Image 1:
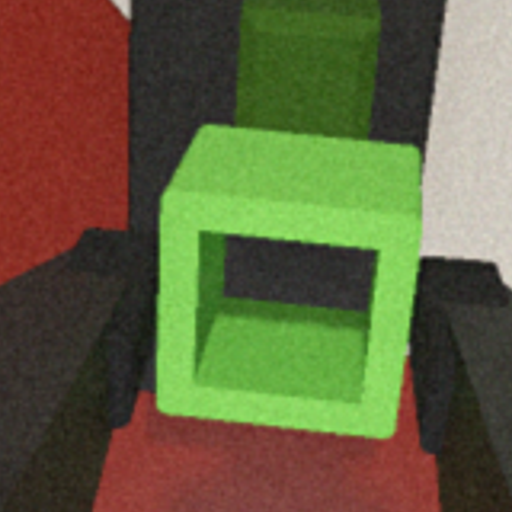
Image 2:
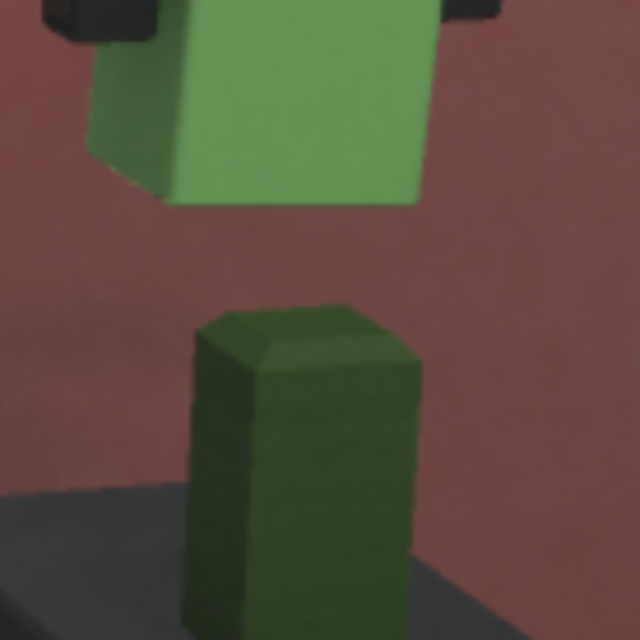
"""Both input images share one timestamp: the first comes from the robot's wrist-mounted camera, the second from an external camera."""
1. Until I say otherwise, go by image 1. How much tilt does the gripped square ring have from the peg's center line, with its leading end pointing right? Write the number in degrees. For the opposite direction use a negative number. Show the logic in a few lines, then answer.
Leading end at [300, 237]
10 mm back along its center line: [291, 278]
If it were straight, that would be at [298, 278]
The difference has a component of 6.2 px left
At about 10.41 px/mm, that's 6.2 / 10.41 = 0.6 mm
Its tail end leans asin(0.6 / 10) = 3° that way, so its leading end points right
Answer: +3
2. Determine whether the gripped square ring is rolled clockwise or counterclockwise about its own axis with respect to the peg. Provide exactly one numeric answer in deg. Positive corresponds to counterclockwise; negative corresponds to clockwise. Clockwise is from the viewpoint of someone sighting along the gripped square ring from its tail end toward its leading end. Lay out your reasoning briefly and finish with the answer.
Across its leading end, its midline runs from [194, 226] to [407, 249]
Matched to the peg, that would run from [194, 226] to [407, 249]
So it's rolled about 0°
Answer: 0
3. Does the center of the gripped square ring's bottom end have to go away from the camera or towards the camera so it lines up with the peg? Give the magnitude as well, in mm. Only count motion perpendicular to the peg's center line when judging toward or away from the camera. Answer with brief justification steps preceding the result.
Image 1: leading end at [300, 237], peg at [305, 87]
Image 2: leading end at [249, 178], peg at [309, 322]
Let g be the gap along the axis, d the offset away from image 1's camera, and s the offset to the right in image 1
s ≈ 0.6 mm
In image 1 it looks 15.3 mm out along the axis: 0.27 g + 0.96 d - 0.01 s = 15.3
In image 2 it looks 11.9 mm out along the axis: 0.97 g + 0.22 d - 0.09 s = 11.9
Solving: g = 9.3 mm, d = 13.3 mm
Answer: towards, 13.3 mm
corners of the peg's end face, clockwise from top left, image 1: [258, 32], [360, 40], [350, 139], [252, 131]
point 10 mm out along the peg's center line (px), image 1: [303, 115]
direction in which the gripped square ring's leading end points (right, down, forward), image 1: [0.08, -0.46, 0.89]
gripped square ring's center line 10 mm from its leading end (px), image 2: [261, 61]
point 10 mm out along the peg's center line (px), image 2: [315, 204]
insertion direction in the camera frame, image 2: [0.02, 0.91, 0.41]
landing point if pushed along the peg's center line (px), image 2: [243, 286]
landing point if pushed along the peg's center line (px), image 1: [302, 204]
